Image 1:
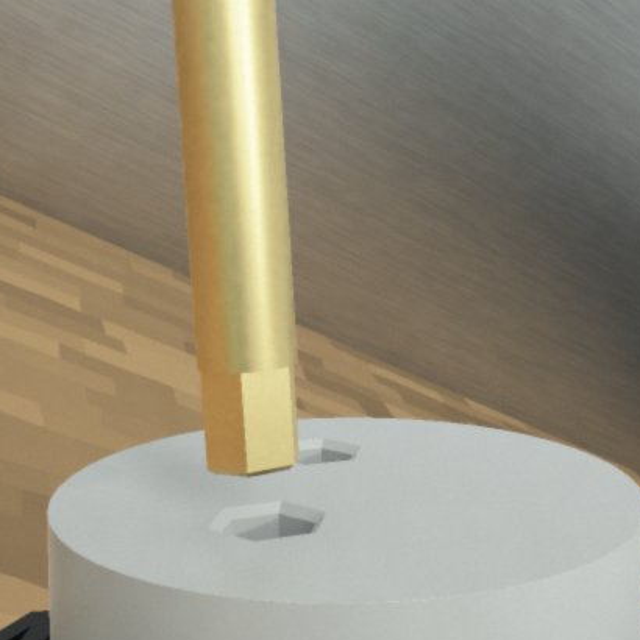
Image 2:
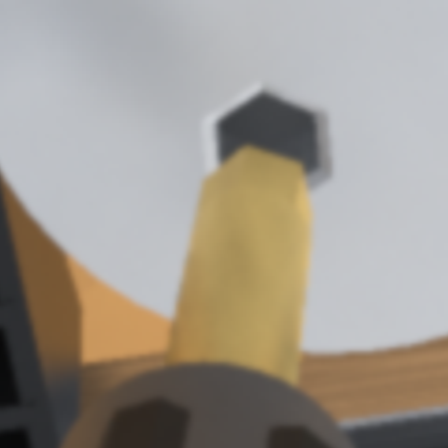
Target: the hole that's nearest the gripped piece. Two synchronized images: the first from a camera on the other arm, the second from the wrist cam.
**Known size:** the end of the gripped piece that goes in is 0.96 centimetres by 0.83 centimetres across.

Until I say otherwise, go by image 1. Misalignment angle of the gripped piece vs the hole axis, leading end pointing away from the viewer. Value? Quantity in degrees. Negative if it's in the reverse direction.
-2
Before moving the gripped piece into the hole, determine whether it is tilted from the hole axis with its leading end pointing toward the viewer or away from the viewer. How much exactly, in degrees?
2° toward
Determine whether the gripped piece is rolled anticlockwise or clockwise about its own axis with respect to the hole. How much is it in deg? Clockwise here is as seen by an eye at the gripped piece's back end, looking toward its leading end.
6° anticlockwise
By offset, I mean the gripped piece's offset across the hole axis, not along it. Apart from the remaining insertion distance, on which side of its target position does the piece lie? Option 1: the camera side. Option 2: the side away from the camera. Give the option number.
1
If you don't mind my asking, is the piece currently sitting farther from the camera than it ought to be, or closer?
closer
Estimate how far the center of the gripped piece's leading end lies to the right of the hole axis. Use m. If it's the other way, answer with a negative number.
-0.0014
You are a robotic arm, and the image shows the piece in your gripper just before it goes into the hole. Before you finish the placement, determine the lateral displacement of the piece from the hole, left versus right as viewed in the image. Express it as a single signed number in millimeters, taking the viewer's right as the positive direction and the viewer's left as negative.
-1.4 mm
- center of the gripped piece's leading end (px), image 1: (254, 466)
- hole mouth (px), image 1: (268, 519)
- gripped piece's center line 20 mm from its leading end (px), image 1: (240, 262)
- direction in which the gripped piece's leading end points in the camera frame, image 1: [0.05, 0.99, 0.09]
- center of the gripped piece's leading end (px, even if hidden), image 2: (258, 195)
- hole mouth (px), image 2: (267, 149)
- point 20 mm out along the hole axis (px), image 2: (271, 245)
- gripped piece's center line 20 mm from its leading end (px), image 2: (242, 294)
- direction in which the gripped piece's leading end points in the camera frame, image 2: [0.04, -0.33, 0.94]
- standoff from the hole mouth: 0.0059 m
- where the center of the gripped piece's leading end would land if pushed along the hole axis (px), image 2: (257, 168)
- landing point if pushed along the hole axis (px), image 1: (254, 525)
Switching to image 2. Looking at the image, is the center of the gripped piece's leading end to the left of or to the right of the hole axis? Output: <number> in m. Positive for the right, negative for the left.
-0.0009
